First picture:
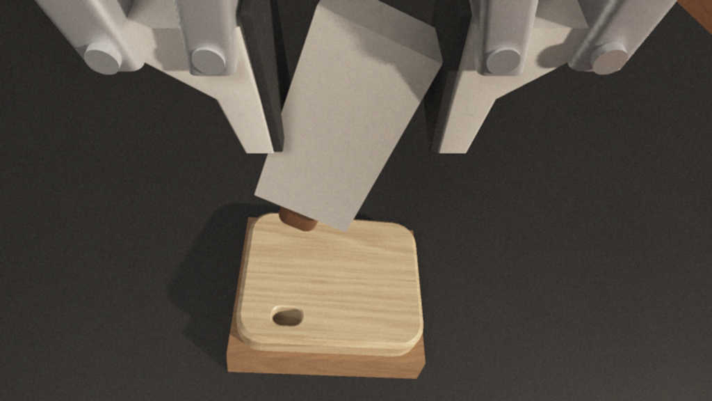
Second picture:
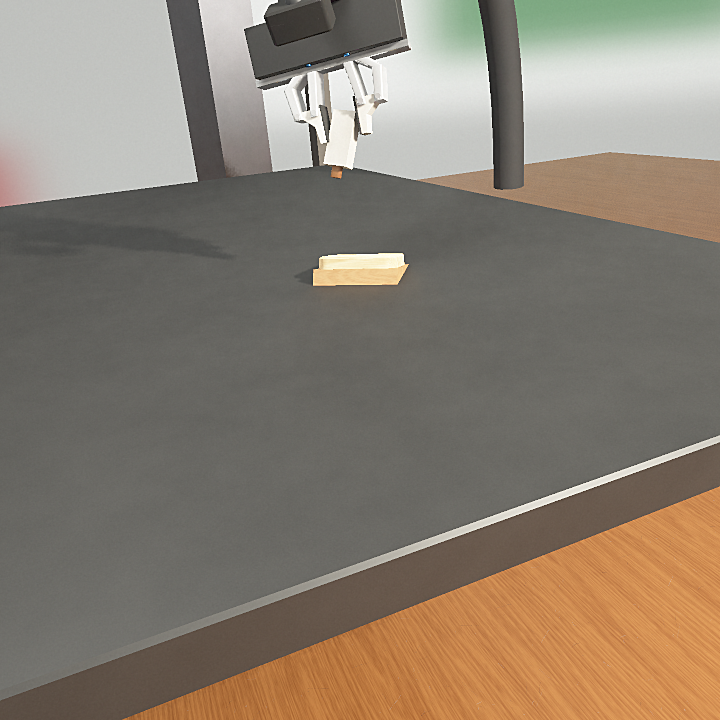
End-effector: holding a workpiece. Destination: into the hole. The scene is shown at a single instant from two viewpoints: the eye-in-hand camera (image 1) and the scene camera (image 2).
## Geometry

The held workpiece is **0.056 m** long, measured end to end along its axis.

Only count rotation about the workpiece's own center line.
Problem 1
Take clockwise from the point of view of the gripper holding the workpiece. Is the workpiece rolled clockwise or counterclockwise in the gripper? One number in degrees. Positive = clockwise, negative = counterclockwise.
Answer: 11.7
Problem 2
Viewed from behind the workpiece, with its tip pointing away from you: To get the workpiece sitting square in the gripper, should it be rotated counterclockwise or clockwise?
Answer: Counterclockwise
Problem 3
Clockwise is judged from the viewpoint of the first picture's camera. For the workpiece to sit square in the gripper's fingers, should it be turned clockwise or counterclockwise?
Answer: Counterclockwise
